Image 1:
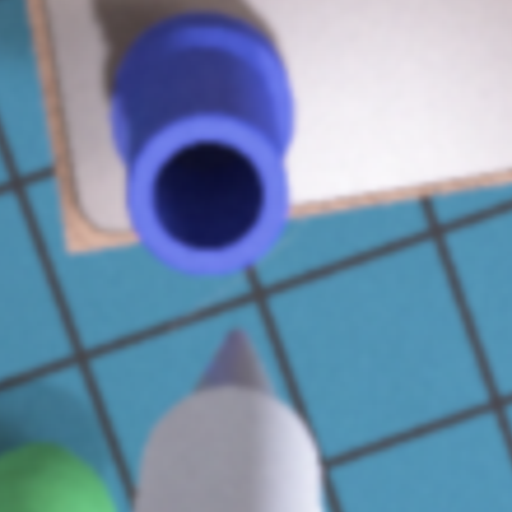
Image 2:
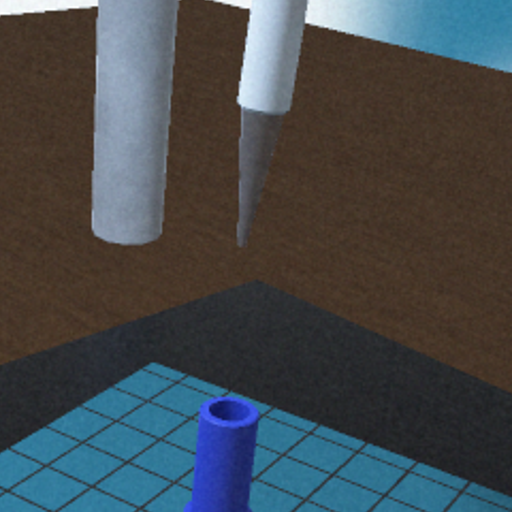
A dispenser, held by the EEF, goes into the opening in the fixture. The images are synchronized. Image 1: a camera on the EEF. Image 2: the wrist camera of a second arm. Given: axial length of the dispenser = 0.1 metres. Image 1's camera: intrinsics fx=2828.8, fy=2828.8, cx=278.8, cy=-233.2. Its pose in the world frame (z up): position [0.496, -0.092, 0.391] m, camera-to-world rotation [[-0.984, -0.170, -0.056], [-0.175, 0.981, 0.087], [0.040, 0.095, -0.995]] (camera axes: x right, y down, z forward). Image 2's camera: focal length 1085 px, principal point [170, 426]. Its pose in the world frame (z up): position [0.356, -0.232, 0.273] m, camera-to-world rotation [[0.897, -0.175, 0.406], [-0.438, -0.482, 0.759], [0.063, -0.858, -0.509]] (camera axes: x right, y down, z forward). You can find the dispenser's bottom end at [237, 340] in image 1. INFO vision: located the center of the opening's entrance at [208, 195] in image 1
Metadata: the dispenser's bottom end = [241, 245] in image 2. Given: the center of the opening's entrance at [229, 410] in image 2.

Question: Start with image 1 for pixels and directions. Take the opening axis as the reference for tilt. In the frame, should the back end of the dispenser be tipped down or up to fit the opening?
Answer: down

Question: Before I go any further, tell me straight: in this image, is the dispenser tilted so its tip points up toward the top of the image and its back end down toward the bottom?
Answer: No

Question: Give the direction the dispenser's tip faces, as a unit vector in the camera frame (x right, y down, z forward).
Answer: [0.00, -0.06, 1.00]

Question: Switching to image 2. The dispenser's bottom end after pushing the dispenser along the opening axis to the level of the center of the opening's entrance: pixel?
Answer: [224, 412]

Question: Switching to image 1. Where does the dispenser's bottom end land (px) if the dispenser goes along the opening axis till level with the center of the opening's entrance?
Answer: [224, 196]

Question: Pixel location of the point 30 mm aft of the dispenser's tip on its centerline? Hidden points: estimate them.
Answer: [230, 463]

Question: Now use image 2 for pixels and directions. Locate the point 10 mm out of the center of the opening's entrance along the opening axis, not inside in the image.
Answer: [233, 375]

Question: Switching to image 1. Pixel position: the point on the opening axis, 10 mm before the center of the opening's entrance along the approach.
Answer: [209, 223]

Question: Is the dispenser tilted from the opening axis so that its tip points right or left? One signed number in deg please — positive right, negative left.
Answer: 2.3

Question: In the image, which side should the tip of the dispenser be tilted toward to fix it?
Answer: Left

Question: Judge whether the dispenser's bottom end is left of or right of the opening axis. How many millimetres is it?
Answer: right, 1.5 mm

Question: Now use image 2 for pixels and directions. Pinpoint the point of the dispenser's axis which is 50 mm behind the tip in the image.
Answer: [277, 17]
